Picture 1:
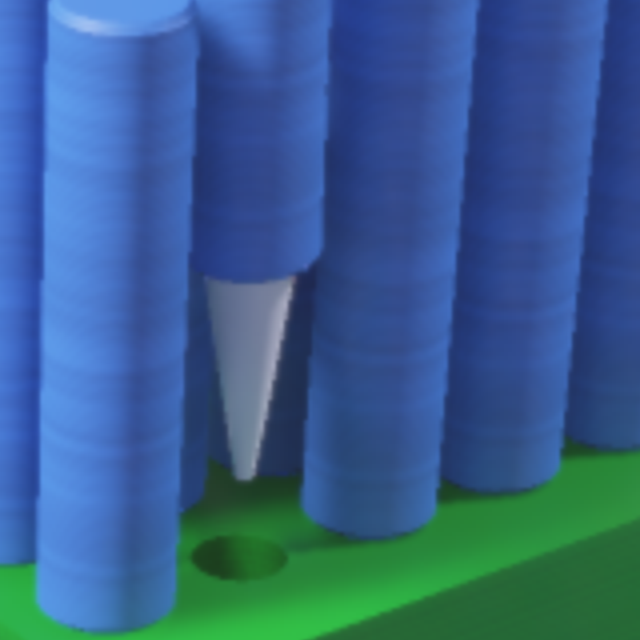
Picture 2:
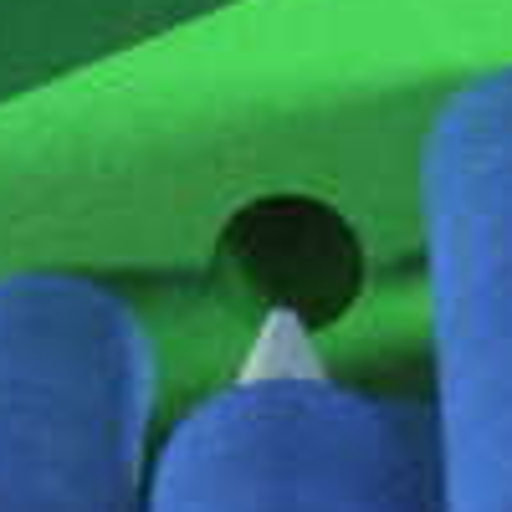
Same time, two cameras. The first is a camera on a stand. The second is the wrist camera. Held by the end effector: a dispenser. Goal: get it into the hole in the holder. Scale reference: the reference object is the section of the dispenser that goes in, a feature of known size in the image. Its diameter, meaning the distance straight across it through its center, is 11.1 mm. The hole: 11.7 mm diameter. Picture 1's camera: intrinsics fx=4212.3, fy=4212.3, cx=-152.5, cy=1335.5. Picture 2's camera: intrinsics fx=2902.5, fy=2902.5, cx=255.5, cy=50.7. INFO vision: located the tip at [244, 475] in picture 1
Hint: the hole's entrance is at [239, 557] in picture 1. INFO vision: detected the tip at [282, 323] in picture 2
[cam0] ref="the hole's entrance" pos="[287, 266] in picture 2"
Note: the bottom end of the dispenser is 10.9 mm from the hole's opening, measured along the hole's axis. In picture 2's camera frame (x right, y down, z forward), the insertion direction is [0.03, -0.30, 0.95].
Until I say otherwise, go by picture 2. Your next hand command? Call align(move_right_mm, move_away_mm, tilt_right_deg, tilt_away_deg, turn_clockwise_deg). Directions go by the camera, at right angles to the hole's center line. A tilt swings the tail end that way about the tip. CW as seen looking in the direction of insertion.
align(0.1, -0.1, -2, 1, 0)
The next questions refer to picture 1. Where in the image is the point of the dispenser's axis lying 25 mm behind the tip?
[248, 280]
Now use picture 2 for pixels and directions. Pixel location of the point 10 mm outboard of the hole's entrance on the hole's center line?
[284, 317]
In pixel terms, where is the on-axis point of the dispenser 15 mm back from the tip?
[284, 407]
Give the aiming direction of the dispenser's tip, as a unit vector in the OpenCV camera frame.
[0.00, -0.28, 0.96]
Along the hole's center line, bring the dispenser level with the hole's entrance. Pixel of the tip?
[286, 266]
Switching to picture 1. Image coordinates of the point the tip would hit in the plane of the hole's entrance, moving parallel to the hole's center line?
[239, 557]
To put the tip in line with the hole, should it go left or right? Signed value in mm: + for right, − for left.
-0.1
